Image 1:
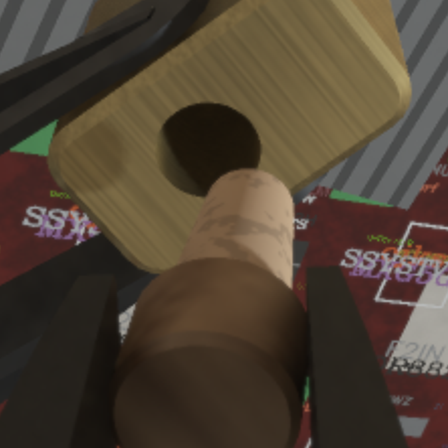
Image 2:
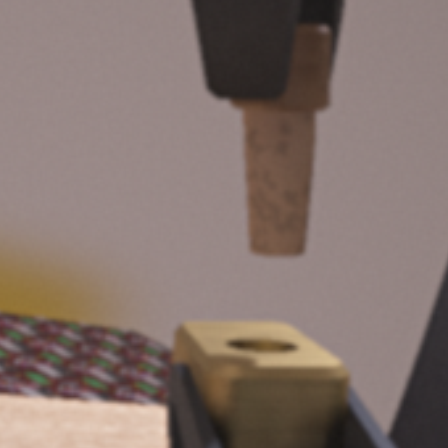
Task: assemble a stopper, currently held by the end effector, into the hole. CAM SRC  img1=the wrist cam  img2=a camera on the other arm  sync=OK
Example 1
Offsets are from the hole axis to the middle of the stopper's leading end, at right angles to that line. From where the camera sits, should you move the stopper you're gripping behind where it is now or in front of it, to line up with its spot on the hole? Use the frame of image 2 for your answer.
In front

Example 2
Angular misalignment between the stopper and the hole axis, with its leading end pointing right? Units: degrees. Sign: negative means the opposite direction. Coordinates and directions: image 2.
+0.9

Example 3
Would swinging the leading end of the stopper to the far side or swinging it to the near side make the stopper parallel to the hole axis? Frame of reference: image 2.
near side

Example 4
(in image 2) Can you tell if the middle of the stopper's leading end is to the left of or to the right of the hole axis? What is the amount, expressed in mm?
right, 1.9 mm

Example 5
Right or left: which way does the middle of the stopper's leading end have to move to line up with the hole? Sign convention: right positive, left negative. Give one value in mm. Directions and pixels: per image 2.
-1.9

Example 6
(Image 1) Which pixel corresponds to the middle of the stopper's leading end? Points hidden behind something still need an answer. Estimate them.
(249, 208)

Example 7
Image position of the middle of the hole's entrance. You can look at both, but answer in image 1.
(208, 150)

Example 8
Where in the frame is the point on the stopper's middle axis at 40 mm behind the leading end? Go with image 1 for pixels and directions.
(204, 412)

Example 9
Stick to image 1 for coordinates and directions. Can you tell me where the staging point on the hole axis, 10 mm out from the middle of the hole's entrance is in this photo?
(206, 185)

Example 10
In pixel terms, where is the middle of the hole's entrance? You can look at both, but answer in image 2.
(262, 345)

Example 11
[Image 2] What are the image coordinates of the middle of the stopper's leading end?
(277, 251)

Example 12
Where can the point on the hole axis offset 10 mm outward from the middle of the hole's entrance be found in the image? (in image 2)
(265, 291)

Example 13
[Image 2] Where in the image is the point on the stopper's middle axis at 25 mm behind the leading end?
(279, 115)

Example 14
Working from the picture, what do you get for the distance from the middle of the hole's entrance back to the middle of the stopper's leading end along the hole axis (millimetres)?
16.7 mm

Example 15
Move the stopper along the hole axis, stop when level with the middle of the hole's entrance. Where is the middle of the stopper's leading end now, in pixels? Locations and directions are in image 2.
(272, 340)

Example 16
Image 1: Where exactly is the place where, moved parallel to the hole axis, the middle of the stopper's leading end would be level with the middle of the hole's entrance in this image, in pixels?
(250, 148)
